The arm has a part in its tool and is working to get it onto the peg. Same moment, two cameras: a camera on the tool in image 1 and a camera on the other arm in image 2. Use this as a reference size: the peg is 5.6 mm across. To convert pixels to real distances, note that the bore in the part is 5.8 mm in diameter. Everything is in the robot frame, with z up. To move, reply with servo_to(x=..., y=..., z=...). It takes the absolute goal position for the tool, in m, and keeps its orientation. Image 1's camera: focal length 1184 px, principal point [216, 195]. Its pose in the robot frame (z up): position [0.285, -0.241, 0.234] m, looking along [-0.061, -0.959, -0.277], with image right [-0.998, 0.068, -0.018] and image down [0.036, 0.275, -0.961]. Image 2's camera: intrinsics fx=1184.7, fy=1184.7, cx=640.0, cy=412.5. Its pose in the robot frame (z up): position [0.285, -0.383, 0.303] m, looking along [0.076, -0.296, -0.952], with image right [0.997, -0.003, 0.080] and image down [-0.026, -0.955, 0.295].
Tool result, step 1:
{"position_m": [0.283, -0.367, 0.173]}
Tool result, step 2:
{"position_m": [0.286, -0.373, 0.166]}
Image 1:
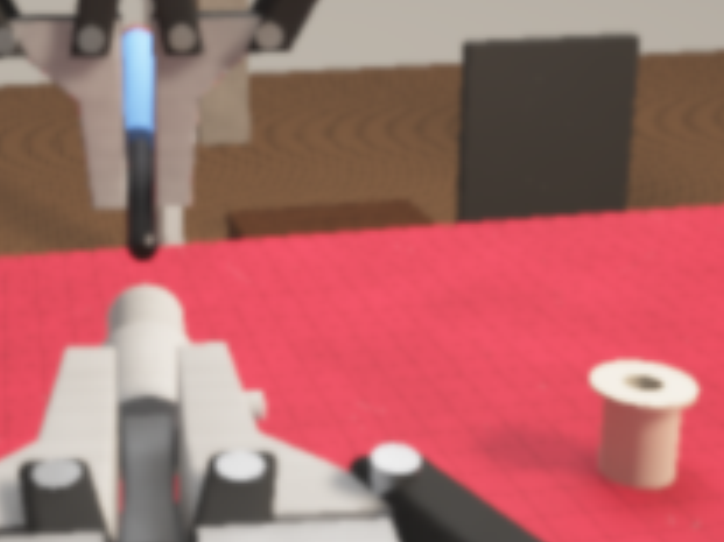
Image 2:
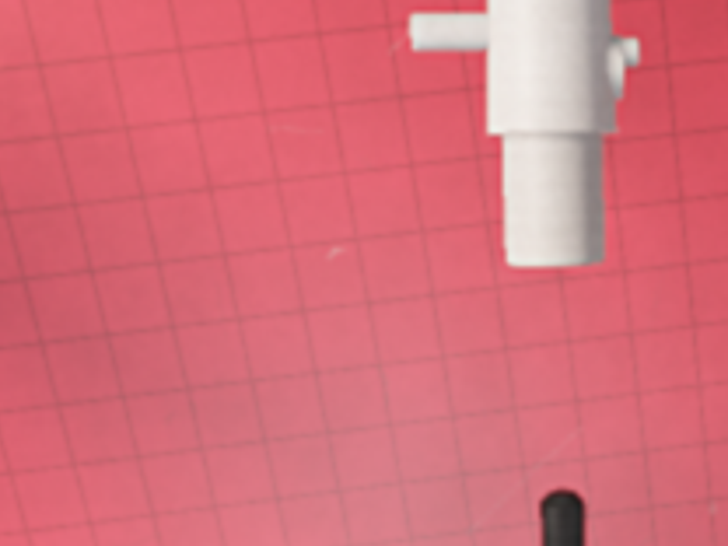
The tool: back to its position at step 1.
servo_to(x=0.283, y=-0.367, z=0.173)
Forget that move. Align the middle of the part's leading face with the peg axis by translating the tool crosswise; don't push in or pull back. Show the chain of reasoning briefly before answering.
Now at [0.286, -0.373, 0.166]
Move by [0.000, 0.000, -0.001]
x: 0.286 + 0.000 = 0.286
y: -0.373 + 0.000 = -0.373
z: 0.166 - 0.001 = 0.165
=> servo_to(x=0.286, y=-0.373, z=0.165)
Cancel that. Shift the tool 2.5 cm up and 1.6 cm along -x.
servo_to(x=0.270, y=-0.373, z=0.191)
